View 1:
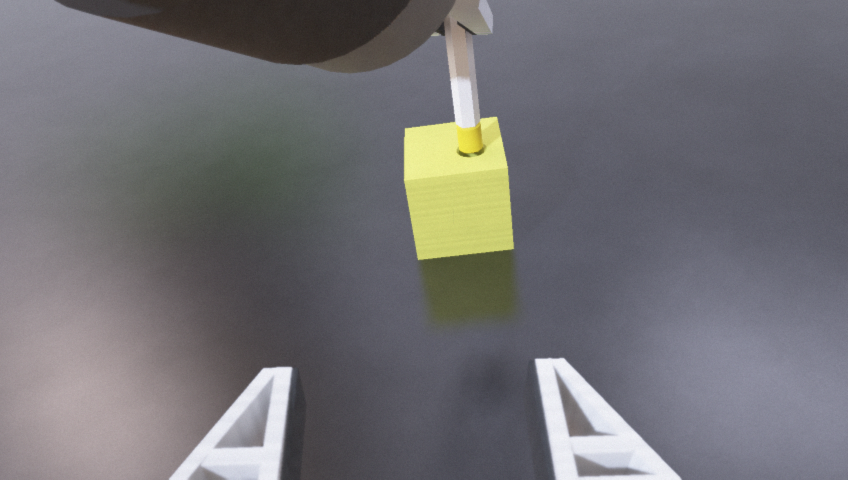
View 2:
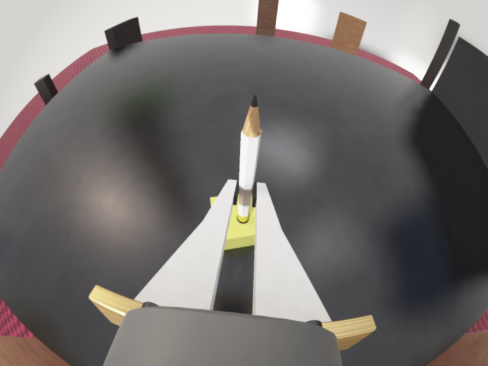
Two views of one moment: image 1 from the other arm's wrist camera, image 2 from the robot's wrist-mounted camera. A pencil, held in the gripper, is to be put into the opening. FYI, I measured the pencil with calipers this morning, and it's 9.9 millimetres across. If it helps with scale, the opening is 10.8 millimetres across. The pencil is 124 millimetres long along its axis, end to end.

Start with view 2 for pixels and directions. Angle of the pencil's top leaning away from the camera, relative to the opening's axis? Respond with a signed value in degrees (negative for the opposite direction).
0

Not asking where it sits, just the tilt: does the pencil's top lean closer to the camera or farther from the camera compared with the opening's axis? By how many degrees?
0°
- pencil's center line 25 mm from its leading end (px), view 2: (244, 205)
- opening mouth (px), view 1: (471, 149)
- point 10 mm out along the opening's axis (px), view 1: (469, 128)
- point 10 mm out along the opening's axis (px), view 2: (243, 213)
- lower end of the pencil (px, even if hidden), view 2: (243, 217)
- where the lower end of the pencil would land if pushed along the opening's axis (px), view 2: (243, 217)
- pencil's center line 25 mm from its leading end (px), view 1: (465, 93)
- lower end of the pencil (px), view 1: (471, 148)

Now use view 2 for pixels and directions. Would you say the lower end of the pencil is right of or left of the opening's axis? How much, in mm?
0.2 mm left
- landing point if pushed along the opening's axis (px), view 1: (471, 149)
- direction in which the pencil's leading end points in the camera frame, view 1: [0.15, 0.80, 0.59]
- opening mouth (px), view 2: (243, 217)
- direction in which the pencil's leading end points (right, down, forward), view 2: [-0.04, 0.54, 0.84]

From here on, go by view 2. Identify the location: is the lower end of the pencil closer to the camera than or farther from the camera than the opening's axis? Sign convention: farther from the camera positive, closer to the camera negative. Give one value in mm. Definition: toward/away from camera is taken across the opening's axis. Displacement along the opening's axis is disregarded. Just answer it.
0.3

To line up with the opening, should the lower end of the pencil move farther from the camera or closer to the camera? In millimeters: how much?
0.3 mm closer

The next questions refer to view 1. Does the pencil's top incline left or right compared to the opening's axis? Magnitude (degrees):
0°
